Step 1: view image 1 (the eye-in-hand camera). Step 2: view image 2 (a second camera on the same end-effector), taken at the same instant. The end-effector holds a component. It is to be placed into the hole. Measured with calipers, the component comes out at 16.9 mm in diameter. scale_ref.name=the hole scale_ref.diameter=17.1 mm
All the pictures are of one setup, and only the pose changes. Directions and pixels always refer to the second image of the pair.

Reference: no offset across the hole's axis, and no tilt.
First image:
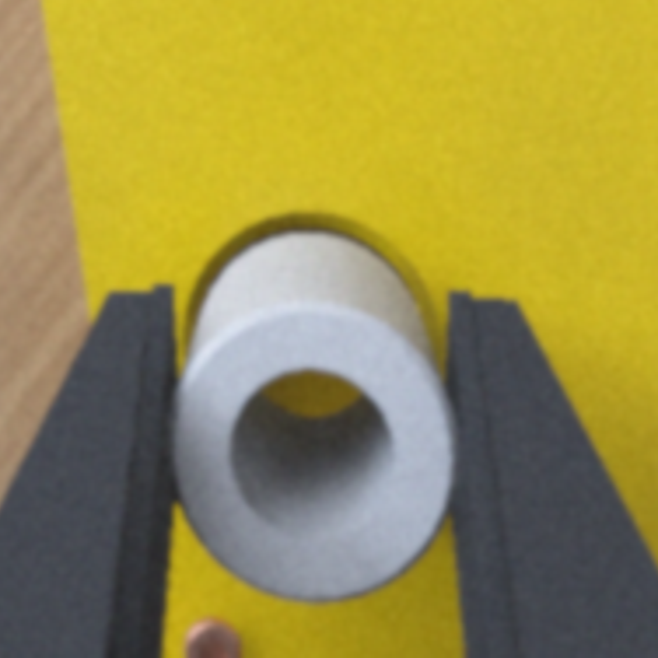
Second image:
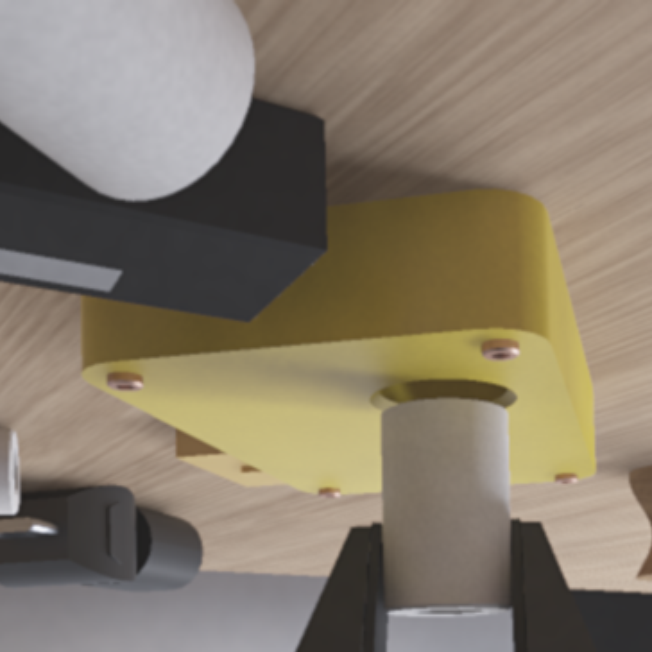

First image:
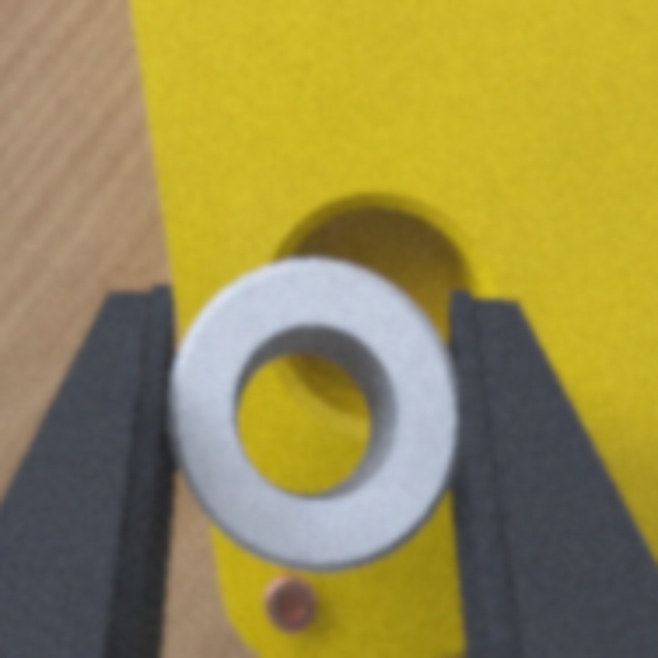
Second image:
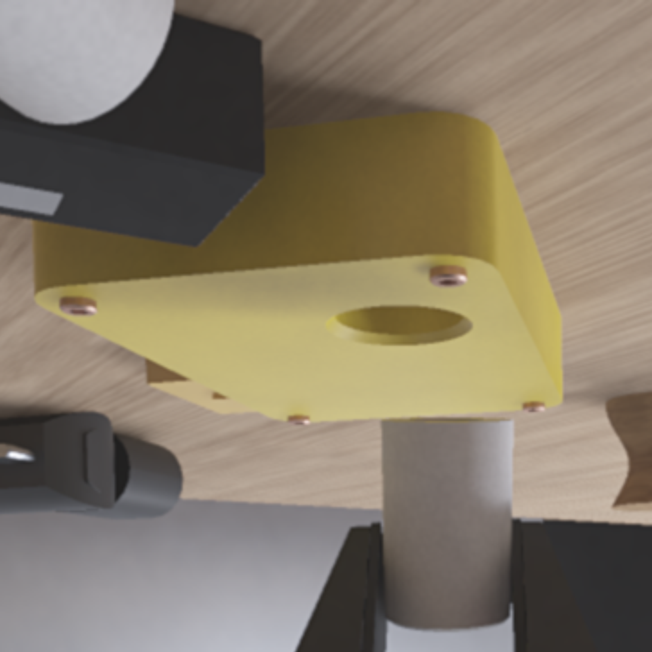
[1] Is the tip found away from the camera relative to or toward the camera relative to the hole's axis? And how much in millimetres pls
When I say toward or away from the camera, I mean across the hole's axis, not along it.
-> 6 mm toward
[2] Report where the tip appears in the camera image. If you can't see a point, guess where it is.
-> x=446, y=419
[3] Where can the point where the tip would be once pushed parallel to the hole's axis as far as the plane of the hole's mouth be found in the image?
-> x=444, y=313
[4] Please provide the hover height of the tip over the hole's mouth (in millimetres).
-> 14

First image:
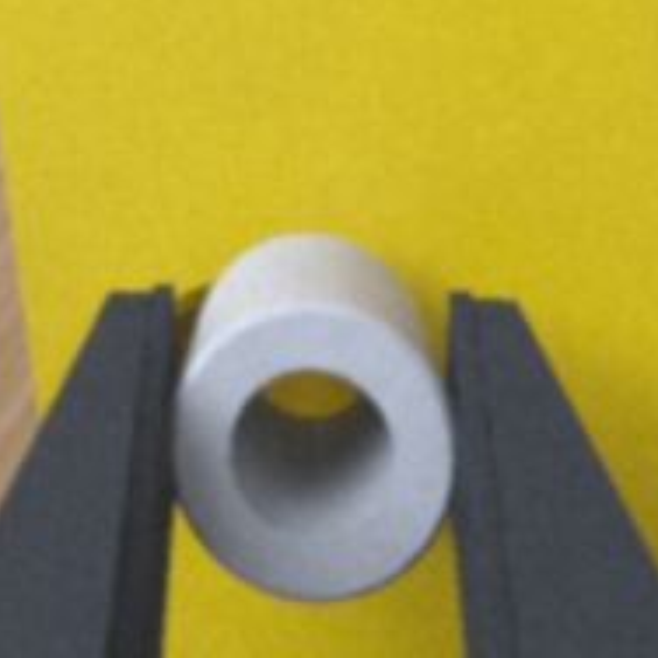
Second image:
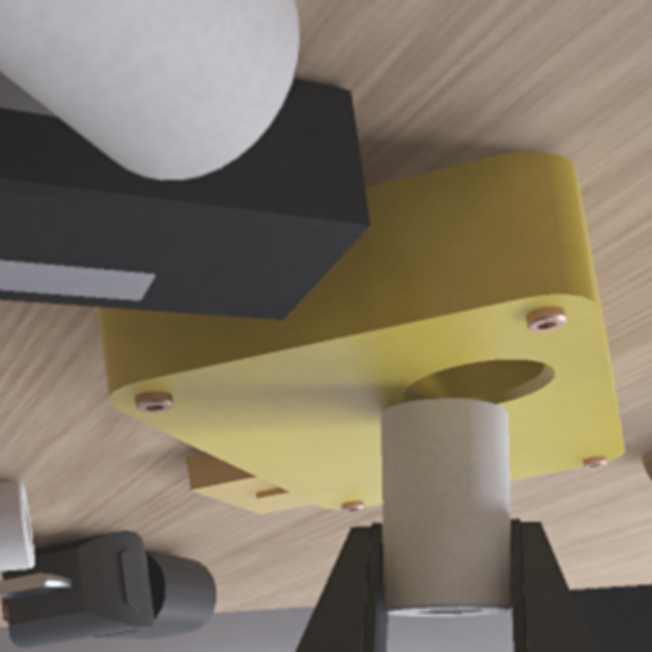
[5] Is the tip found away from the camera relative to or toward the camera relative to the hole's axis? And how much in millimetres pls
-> 5 mm away
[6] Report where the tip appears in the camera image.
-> x=443, y=416
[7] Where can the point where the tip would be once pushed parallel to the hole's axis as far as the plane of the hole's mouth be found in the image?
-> x=442, y=403
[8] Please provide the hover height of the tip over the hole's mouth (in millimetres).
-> 2

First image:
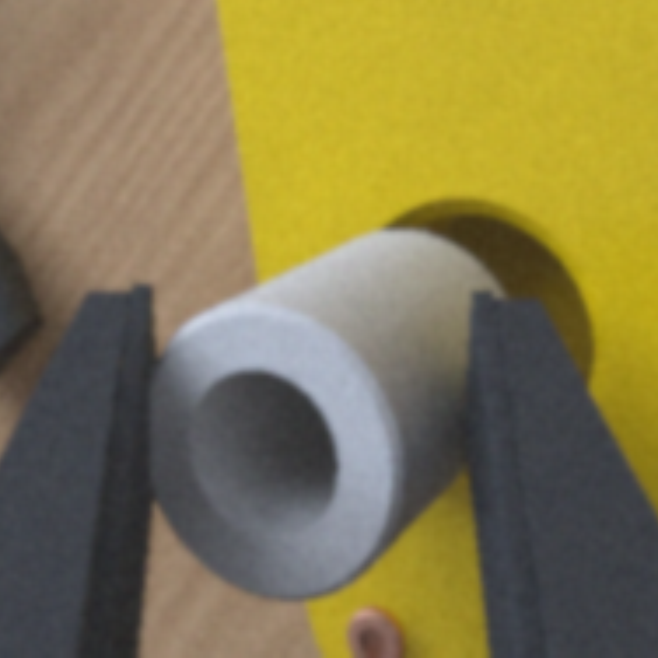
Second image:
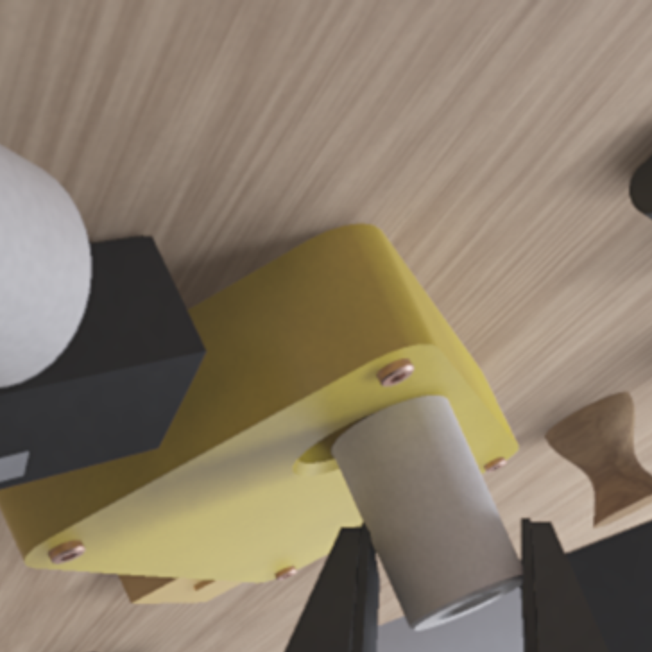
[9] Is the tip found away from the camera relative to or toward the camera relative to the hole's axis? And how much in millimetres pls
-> 1 mm toward
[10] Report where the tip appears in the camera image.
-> x=390, y=428
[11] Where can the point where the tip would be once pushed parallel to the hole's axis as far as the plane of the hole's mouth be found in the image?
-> x=389, y=424
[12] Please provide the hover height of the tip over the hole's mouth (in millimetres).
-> 0

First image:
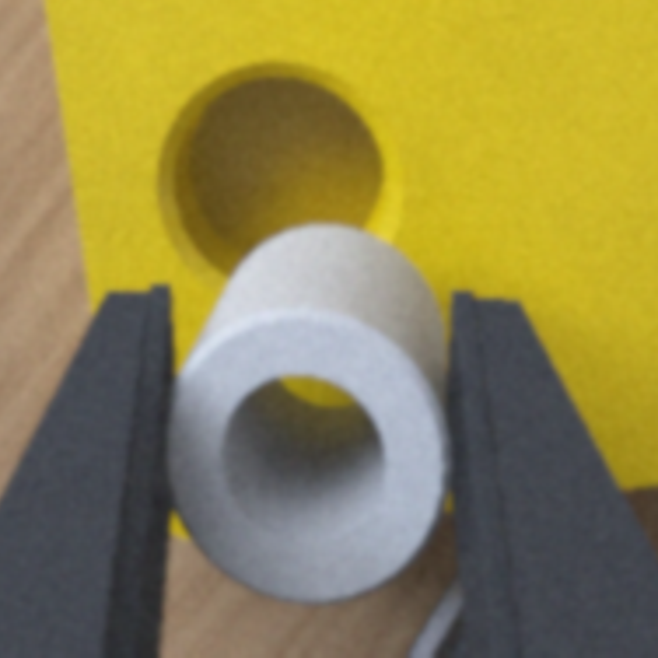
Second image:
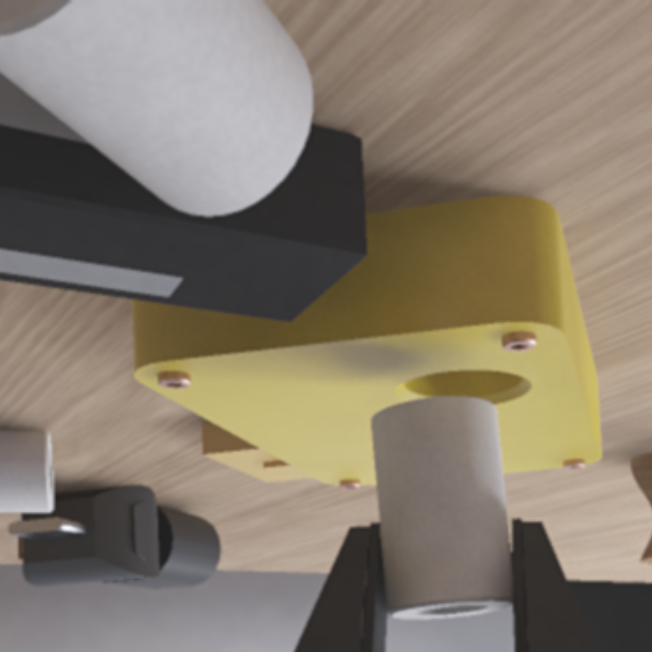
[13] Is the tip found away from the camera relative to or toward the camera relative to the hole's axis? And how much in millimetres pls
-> 10 mm toward
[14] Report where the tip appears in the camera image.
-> x=433, y=417
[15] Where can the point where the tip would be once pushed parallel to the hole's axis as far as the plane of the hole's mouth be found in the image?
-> x=431, y=370
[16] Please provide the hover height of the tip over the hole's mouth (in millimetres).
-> 6
